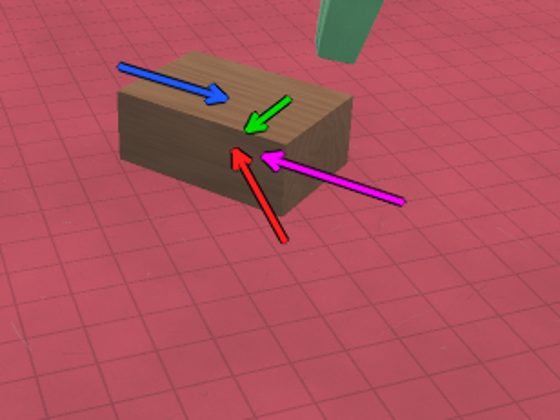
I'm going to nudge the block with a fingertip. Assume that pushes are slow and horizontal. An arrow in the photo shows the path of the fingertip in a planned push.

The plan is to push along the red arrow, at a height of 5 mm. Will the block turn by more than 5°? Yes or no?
Yes
